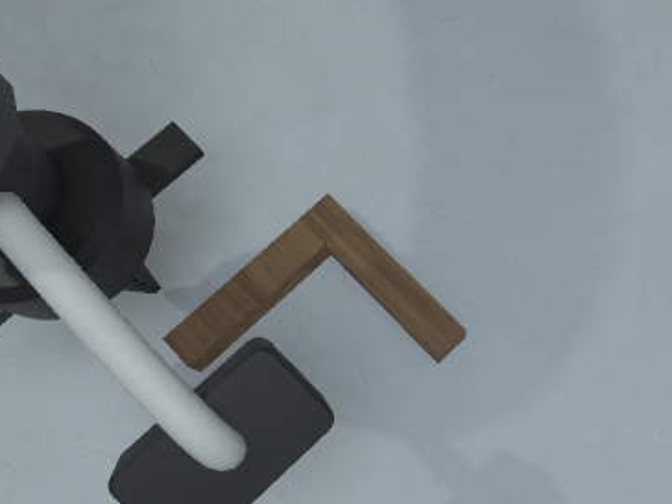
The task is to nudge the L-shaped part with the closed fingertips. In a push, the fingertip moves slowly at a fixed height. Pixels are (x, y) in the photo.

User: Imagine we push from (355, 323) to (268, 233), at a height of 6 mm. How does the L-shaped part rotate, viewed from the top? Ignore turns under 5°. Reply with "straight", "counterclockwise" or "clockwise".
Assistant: straight
